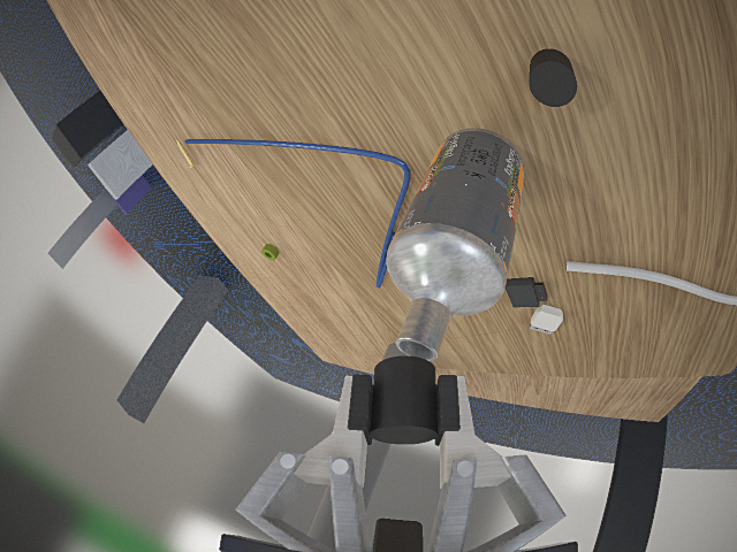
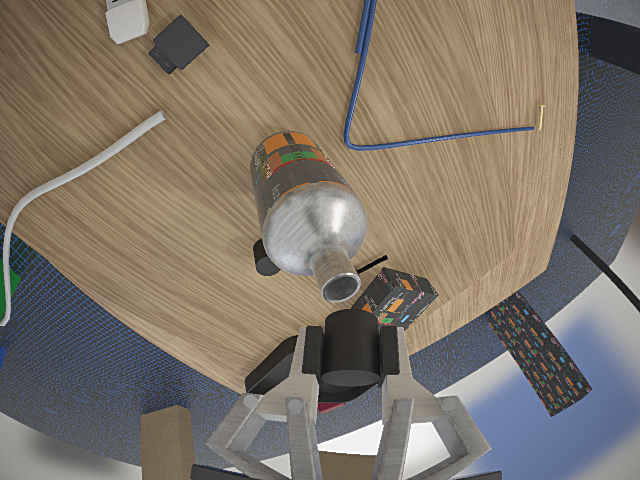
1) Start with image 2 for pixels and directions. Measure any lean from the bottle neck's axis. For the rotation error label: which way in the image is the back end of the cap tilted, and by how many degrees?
Left, 21°
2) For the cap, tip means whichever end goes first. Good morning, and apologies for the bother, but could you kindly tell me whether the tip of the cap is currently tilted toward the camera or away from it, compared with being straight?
Toward
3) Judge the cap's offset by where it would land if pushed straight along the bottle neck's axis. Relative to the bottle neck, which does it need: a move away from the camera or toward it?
toward
